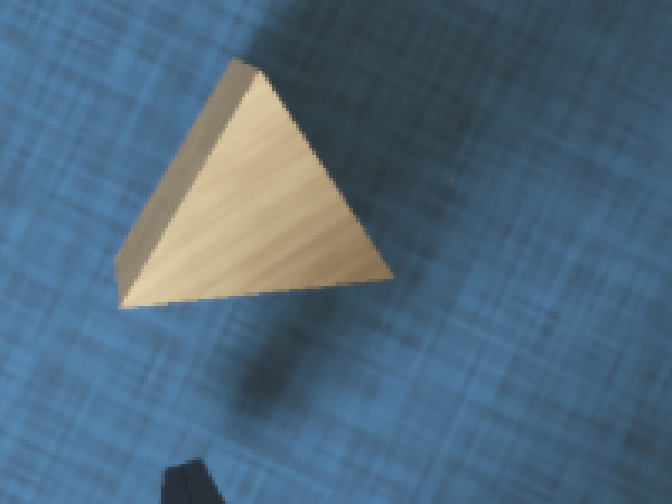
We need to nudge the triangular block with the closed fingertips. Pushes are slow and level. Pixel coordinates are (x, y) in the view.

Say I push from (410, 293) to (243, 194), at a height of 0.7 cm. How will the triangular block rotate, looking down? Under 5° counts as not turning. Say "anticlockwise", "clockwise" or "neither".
anticlockwise
